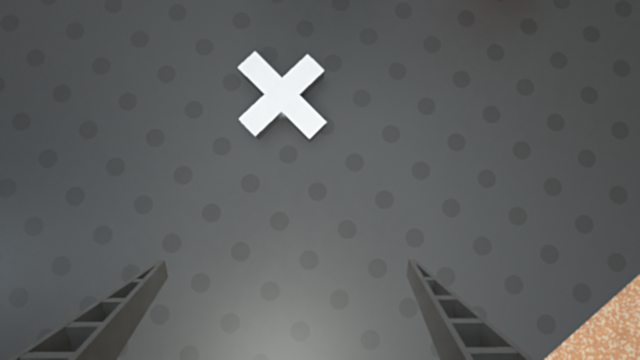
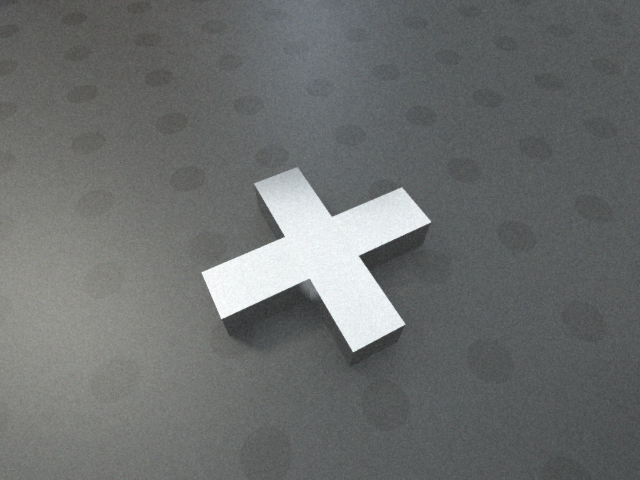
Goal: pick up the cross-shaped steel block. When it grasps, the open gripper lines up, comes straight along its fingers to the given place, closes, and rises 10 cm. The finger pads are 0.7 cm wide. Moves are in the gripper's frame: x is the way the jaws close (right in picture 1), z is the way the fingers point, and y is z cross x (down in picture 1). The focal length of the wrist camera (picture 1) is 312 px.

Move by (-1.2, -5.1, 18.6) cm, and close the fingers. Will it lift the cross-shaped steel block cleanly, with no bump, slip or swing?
Yes

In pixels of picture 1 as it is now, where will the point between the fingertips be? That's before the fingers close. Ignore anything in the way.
(289, 92)

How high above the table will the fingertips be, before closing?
1.0 cm
